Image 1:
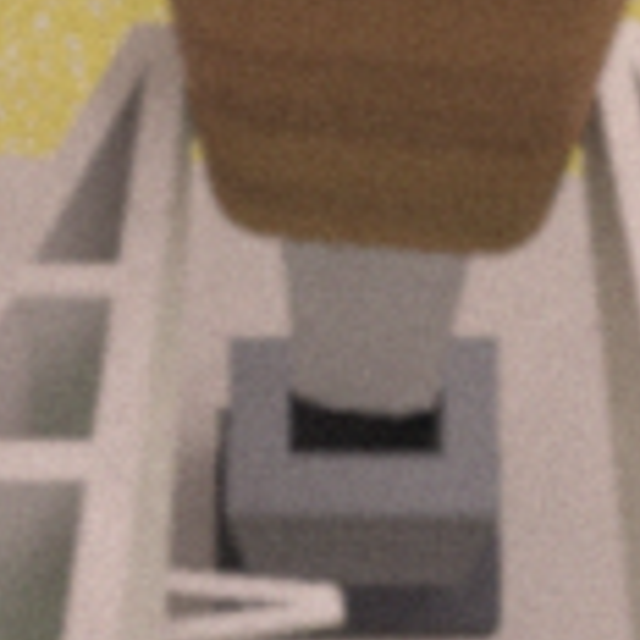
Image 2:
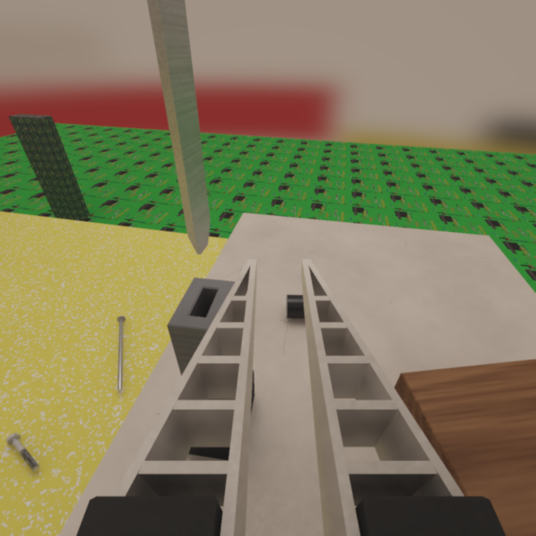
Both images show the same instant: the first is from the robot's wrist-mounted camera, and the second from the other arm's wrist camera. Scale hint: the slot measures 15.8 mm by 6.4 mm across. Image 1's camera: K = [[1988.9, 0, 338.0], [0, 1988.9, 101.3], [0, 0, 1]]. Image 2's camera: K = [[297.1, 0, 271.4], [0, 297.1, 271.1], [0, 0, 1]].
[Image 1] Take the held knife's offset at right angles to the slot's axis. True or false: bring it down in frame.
False

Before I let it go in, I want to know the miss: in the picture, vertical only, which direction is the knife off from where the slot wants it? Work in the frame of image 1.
Down

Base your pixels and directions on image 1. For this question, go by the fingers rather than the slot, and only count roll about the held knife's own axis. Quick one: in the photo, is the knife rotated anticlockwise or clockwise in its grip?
It's rotated clockwise in its grip.

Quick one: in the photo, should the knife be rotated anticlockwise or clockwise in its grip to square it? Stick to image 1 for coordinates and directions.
It should be rotated anticlockwise in its grip.

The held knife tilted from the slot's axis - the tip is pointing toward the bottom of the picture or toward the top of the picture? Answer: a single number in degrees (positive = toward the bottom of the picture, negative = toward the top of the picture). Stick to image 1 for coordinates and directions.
0

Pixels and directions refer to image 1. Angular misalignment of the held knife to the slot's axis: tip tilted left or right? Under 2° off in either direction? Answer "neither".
neither

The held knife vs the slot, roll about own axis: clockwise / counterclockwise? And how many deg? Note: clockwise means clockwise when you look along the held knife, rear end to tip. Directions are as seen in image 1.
5° clockwise

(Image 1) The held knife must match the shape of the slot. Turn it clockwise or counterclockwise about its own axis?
counterclockwise

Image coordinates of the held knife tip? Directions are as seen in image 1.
(365,403)

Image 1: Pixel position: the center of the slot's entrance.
(363,423)

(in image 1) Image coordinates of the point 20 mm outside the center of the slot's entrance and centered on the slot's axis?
(366,383)

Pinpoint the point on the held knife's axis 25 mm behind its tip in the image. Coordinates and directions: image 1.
(369,344)

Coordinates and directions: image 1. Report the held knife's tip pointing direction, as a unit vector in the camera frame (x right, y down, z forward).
[0.00, 0.33, 0.95]

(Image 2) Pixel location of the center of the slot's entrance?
(204,300)

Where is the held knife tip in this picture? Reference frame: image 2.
(202,249)

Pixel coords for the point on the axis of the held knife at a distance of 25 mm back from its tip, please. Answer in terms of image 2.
(192,175)

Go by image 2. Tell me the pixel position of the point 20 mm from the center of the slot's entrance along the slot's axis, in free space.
(197,257)

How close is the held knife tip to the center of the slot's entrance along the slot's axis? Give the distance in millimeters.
23.7 mm

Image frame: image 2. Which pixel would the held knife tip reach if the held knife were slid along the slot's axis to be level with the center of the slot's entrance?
(210,301)

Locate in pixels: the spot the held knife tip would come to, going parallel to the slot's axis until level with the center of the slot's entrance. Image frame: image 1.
(362,447)
